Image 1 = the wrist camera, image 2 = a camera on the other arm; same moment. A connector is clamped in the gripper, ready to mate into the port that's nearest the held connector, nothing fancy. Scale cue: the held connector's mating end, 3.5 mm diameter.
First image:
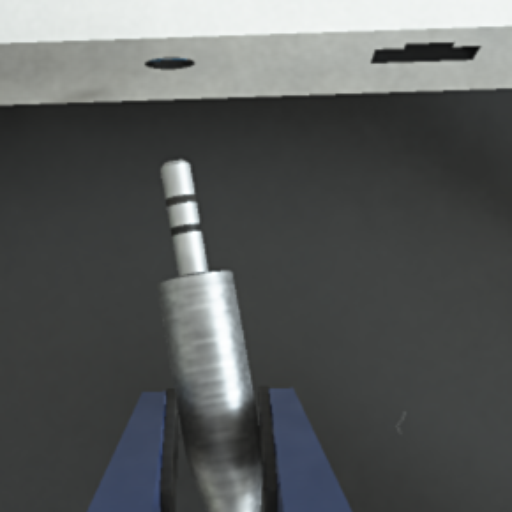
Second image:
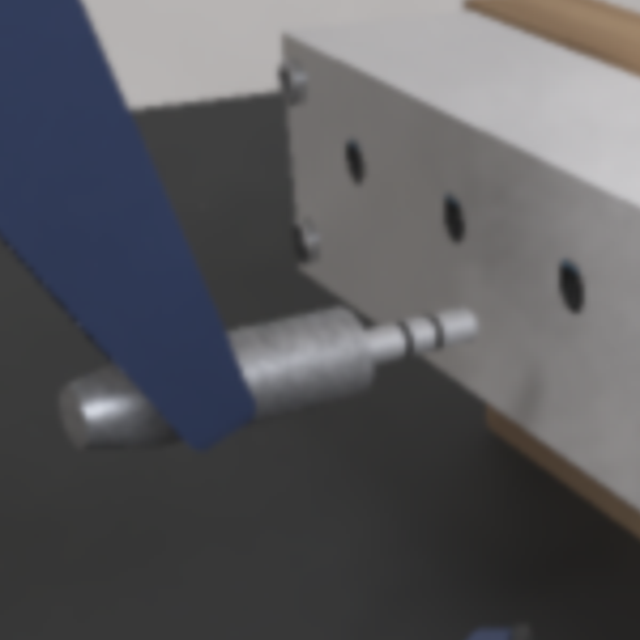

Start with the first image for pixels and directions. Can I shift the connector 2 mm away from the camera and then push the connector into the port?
No. That move goes the wrong way. Tilt the connector's back end 8° left, pivoting on its tip. Move the connector 2 mm toward the camera. Then guide it straight in.
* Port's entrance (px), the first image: (169, 63)
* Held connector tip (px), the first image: (174, 162)
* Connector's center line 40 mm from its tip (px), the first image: (232, 498)
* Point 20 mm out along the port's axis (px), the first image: (174, 232)
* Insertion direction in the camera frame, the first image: [-0.03, -1.00, 0.08]
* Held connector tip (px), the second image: (471, 323)
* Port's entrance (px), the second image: (571, 286)
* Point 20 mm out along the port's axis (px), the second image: (389, 318)
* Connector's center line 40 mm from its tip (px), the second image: (95, 412)
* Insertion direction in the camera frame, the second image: [0.85, -0.20, 0.48]
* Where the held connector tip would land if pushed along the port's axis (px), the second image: (573, 304)
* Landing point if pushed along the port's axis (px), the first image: (171, 67)
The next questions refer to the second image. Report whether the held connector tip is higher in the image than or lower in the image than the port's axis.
Lower
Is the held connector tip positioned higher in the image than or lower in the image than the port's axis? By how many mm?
Lower, 2 mm
